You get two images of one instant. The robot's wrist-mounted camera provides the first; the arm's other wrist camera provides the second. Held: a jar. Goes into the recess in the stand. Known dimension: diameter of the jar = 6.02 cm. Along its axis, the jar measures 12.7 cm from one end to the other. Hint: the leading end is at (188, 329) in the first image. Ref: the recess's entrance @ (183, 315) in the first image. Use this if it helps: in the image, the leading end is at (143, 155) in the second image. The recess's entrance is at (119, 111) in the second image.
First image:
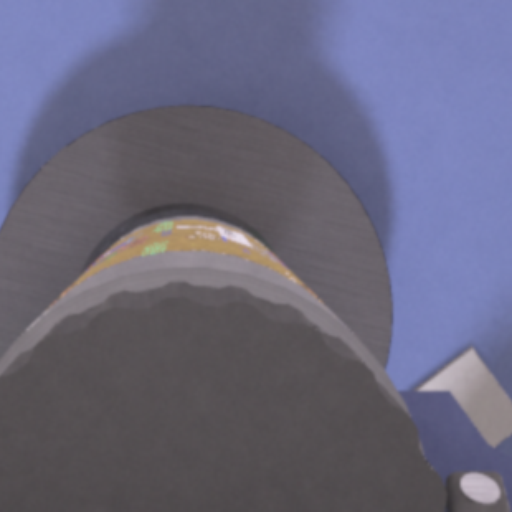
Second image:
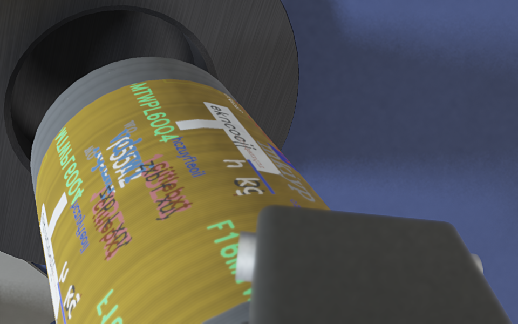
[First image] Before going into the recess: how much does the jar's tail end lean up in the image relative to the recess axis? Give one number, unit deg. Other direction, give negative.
-1
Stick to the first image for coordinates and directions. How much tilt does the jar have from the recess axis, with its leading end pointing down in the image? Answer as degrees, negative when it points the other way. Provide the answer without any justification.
-1
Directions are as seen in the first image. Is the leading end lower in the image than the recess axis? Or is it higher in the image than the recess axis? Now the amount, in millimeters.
higher, 1 mm
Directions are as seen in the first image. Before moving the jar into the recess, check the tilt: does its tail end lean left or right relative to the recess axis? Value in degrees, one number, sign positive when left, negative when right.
+1
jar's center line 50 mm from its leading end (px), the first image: (188, 379)
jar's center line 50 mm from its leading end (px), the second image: (196, 266)
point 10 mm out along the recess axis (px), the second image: (126, 125)
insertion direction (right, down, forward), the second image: [-0.40, -0.49, 0.77]
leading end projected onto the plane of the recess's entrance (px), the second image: (121, 113)
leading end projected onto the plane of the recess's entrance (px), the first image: (187, 313)
